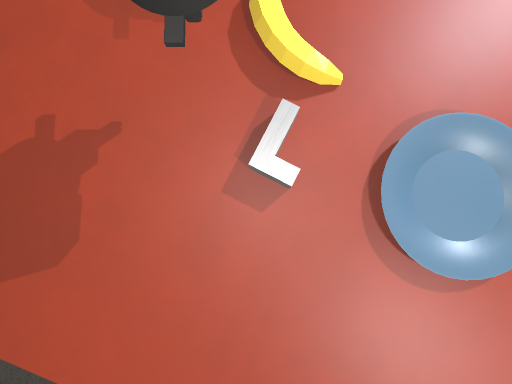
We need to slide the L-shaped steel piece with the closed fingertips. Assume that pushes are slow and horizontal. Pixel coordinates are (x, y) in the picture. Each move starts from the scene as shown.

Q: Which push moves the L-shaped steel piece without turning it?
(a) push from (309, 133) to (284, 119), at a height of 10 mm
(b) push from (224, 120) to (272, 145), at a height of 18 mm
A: (b)
